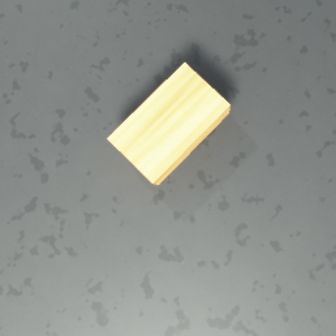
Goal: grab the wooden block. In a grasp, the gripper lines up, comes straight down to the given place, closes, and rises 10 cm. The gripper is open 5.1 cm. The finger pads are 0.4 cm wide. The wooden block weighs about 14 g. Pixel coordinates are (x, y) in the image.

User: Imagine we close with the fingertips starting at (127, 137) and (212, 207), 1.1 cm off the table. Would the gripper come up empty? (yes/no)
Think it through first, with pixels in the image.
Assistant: Way in: a finger hits the wooden block at (119, 135).
Answer: yes
